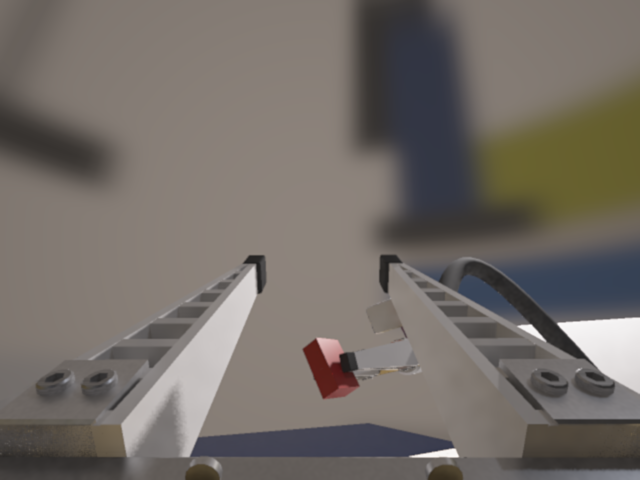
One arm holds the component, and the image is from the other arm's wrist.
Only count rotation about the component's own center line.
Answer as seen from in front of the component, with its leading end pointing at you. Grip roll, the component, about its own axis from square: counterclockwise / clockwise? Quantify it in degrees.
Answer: counterclockwise, 18 degrees

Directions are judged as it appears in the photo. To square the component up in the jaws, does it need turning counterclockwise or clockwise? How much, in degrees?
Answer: clockwise, 18 degrees

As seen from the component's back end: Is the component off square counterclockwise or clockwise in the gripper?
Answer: clockwise
